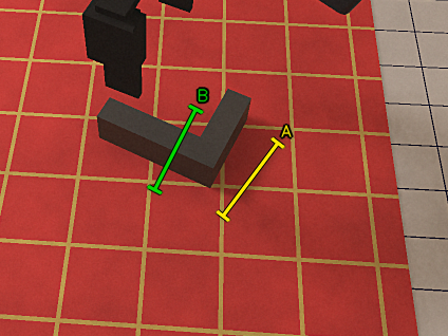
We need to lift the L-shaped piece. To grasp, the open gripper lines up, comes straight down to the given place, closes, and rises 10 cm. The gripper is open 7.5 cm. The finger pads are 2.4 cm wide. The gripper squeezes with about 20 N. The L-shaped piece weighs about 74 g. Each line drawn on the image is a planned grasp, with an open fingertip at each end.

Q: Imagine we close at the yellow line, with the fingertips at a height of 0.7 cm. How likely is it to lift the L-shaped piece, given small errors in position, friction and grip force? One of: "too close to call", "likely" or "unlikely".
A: unlikely
